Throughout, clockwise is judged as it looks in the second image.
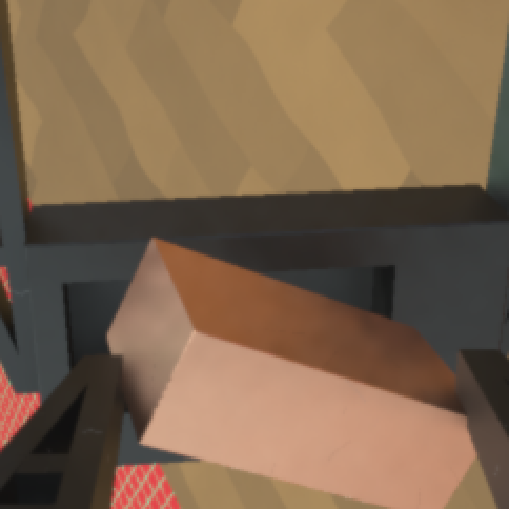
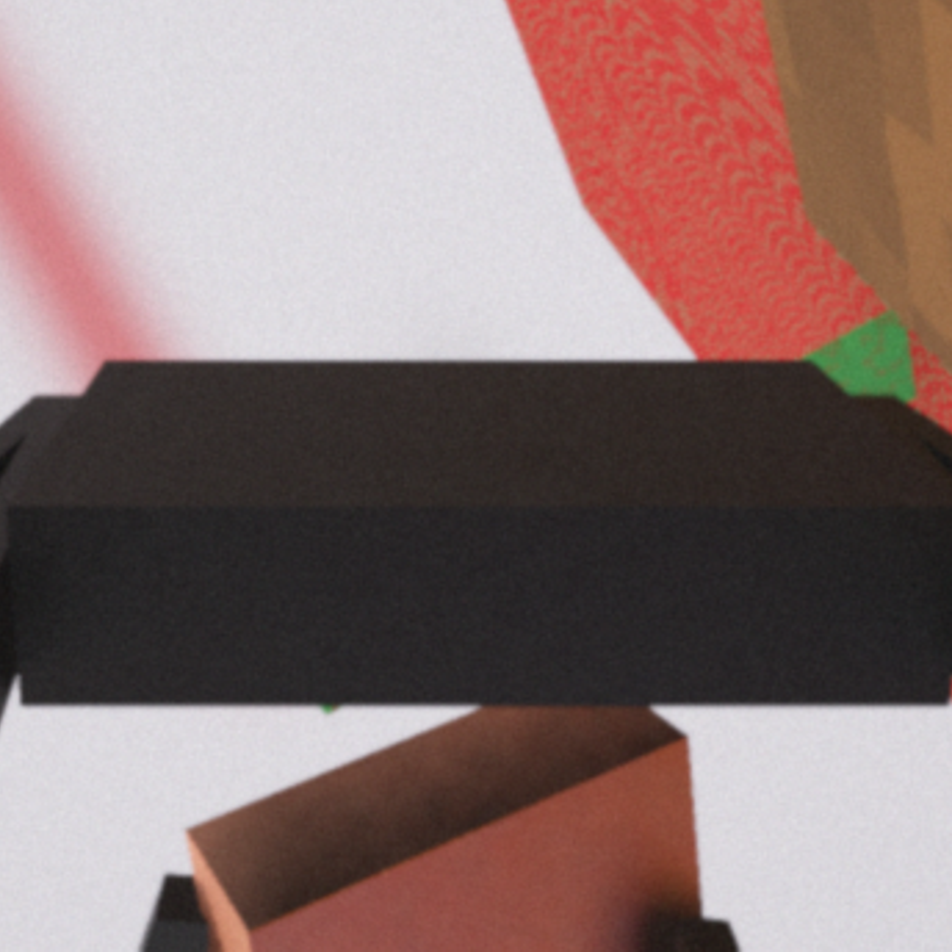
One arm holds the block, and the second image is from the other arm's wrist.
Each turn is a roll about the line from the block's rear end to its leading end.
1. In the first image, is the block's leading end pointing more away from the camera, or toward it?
away

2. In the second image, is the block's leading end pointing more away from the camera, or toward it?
toward

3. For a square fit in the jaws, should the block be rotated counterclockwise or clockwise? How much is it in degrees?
clockwise, 27°
